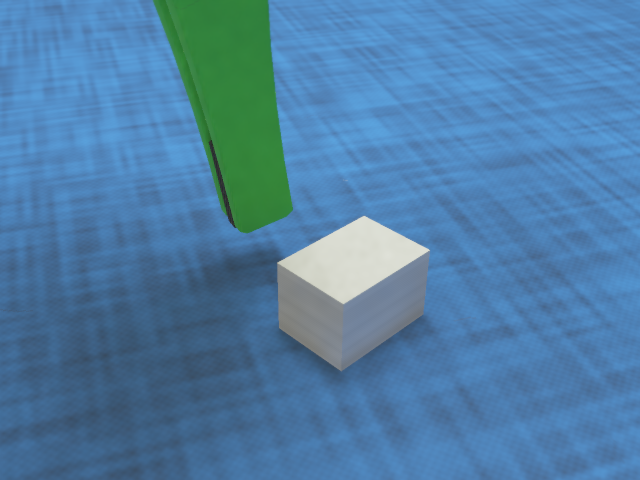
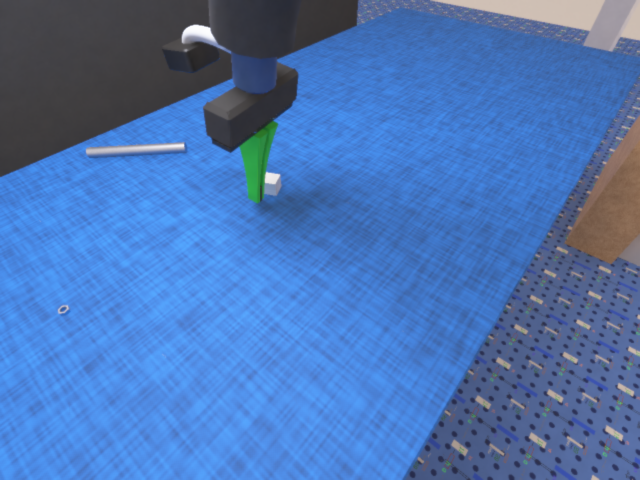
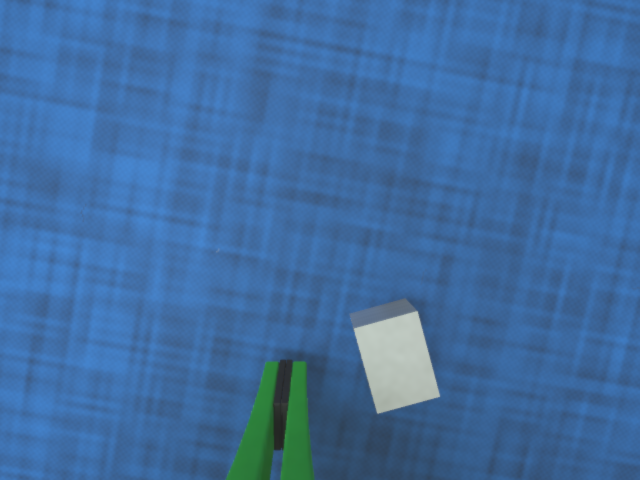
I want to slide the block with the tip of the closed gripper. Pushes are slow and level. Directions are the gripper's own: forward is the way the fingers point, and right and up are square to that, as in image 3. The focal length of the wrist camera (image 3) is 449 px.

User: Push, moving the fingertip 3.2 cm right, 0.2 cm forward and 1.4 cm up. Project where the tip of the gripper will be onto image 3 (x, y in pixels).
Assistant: [375, 340]

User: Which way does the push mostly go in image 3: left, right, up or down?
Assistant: right

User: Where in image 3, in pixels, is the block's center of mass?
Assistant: [392, 352]

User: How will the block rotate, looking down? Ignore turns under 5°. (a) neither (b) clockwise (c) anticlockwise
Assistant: b

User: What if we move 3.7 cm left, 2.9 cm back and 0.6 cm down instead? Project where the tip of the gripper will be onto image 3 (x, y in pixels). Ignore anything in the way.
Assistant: [157, 448]

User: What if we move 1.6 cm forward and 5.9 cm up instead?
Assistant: [288, 209]

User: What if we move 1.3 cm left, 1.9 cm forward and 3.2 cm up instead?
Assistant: [254, 278]
